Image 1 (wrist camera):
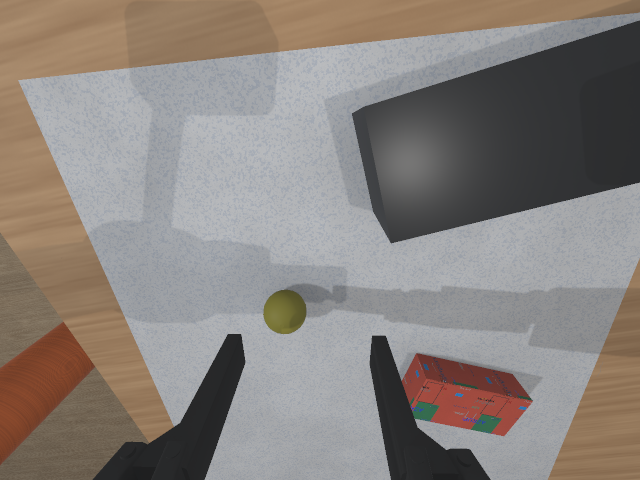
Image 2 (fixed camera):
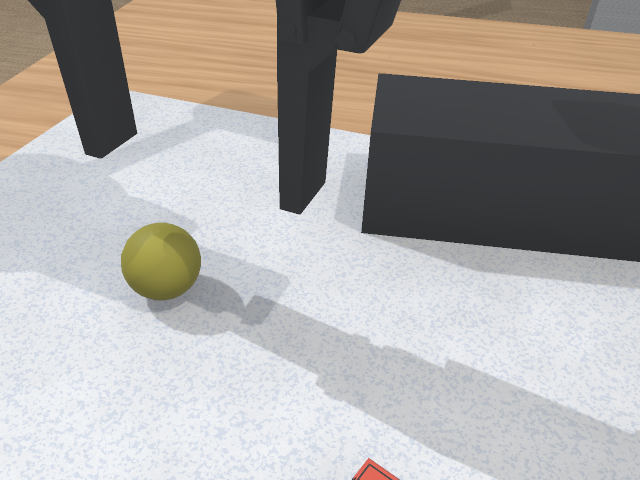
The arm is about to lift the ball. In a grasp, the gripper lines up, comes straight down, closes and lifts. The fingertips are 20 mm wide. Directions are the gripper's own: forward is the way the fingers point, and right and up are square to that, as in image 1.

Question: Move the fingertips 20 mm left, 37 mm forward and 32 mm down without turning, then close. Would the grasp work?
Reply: No.
